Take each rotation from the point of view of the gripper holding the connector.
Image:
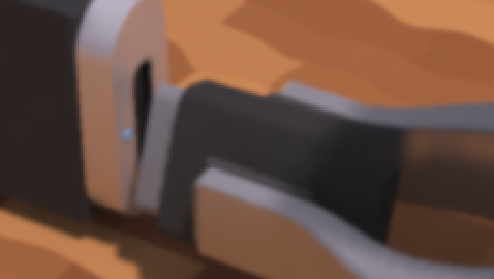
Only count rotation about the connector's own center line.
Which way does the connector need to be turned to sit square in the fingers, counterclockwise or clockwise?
Counterclockwise
